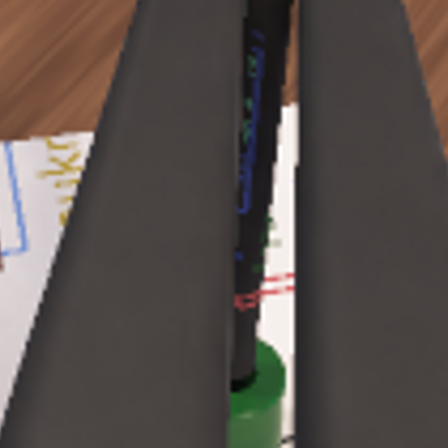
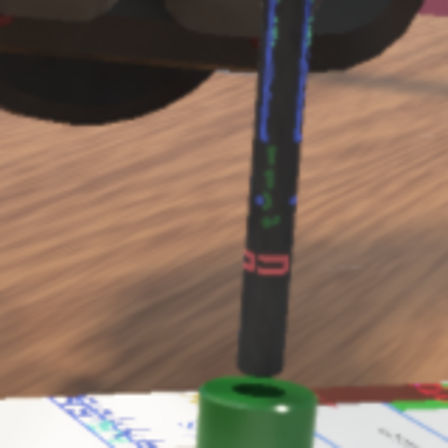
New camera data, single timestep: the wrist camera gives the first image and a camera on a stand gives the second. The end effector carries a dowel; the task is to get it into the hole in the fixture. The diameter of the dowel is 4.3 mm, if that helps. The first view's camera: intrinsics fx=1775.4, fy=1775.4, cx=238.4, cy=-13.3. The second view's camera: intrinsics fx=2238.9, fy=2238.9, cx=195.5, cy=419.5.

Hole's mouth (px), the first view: (232, 372)
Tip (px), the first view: (232, 365)
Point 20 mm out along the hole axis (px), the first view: (240, 240)
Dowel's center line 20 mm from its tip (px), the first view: (247, 215)
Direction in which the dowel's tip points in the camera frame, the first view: [-0.07, 0.83, 0.56]
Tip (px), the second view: (259, 370)
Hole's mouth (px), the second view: (258, 390)
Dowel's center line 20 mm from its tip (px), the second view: (275, 159)
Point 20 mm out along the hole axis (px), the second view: (277, 174)
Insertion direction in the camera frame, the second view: [-0.07, 0.96, 0.27]
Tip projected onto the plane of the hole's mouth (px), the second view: (257, 389)
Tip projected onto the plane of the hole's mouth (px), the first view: (232, 376)
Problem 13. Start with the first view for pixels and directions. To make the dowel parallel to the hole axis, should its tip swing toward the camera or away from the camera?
Away
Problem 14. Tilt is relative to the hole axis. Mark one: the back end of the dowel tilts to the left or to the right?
right
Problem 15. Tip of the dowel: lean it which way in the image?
Right
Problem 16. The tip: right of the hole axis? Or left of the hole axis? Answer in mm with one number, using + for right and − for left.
0.0
